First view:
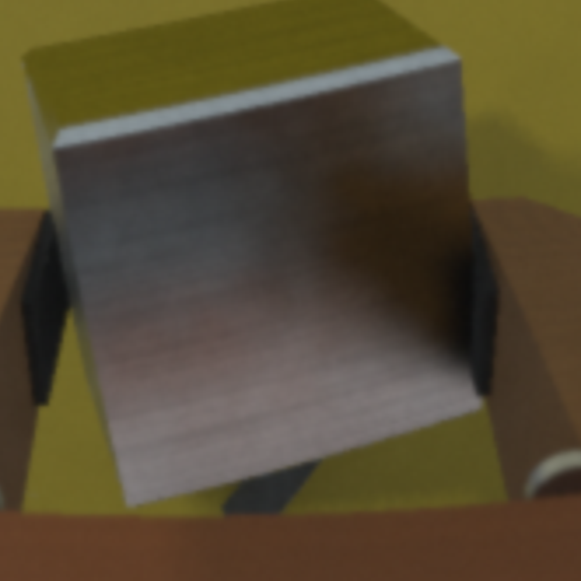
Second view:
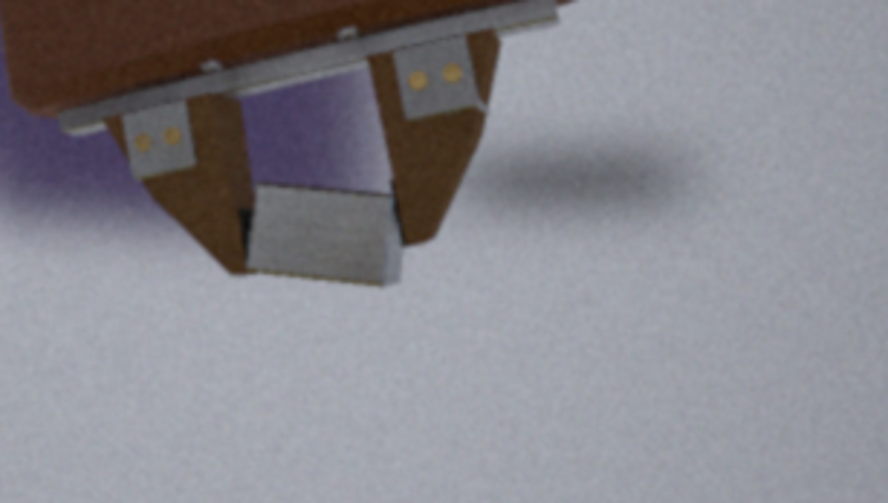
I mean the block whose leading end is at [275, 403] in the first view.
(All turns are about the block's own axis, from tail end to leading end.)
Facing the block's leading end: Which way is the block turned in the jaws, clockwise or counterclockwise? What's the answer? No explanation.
clockwise
